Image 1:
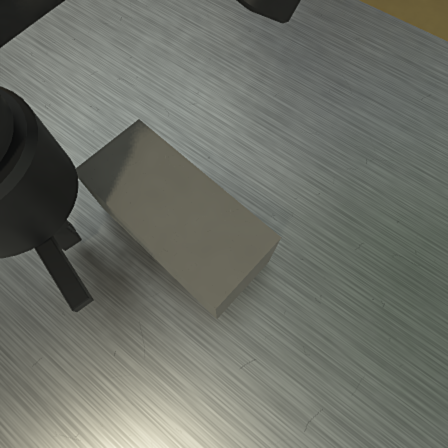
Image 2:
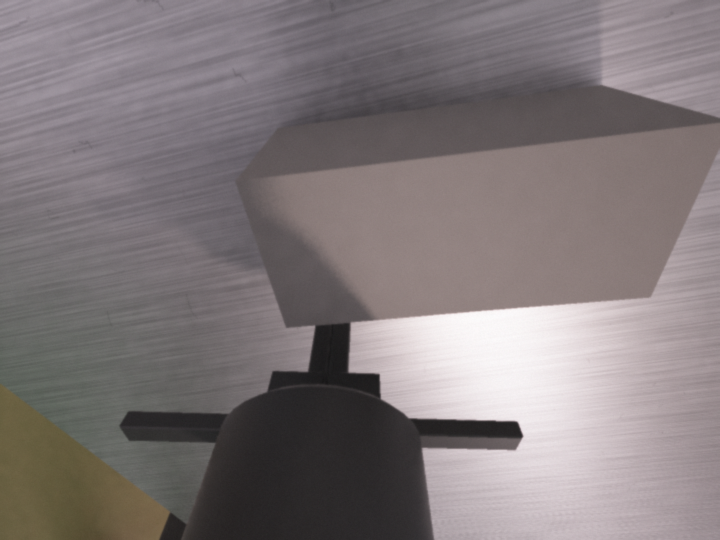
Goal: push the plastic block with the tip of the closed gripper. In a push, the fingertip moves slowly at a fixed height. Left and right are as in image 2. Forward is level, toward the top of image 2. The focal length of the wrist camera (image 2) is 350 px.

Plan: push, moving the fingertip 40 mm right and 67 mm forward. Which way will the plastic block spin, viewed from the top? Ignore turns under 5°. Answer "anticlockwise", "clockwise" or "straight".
clockwise

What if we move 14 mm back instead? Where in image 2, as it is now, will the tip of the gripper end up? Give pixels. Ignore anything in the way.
(336, 336)

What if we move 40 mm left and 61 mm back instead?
(268, 395)

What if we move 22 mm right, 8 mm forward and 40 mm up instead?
(389, 378)

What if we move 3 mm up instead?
(334, 320)

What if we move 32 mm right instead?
(404, 315)
